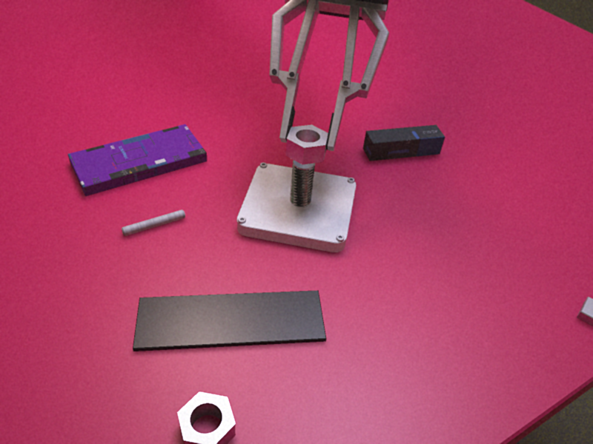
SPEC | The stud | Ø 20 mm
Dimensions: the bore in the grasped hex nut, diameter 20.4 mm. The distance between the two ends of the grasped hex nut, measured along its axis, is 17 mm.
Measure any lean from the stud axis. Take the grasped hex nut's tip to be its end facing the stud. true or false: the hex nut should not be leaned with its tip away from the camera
false
